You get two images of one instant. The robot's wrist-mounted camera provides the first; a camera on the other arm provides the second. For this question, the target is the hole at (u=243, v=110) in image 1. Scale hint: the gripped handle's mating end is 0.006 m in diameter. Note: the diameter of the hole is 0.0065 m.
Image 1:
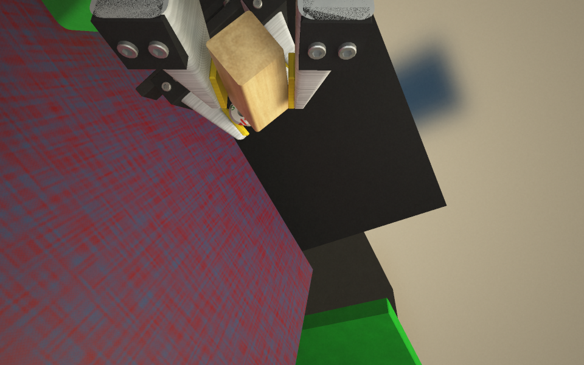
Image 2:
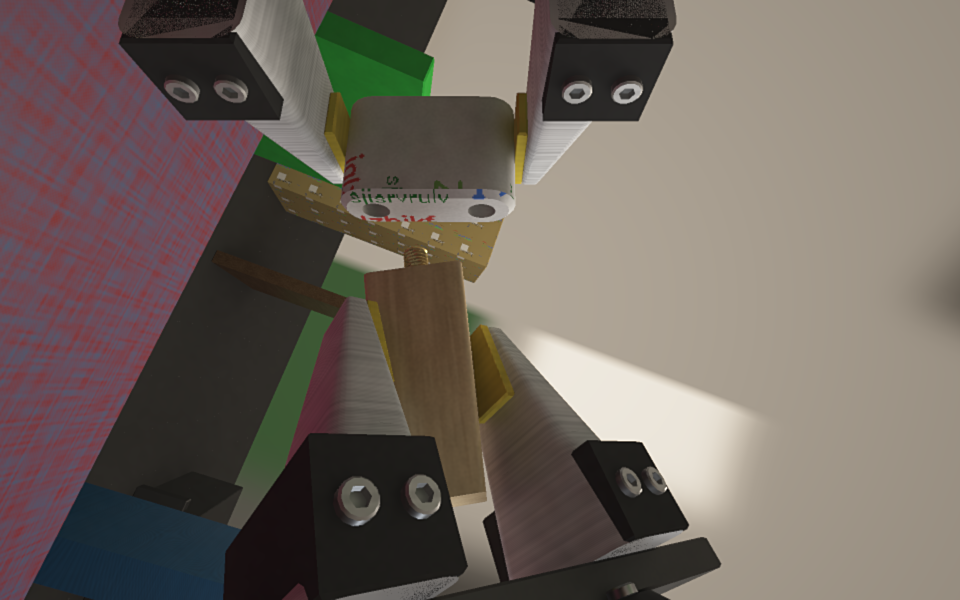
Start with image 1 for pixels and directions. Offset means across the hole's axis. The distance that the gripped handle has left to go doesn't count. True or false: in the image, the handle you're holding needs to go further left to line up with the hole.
True
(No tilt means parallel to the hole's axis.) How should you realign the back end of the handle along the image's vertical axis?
Tilt it down
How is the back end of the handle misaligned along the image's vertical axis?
Tilted up
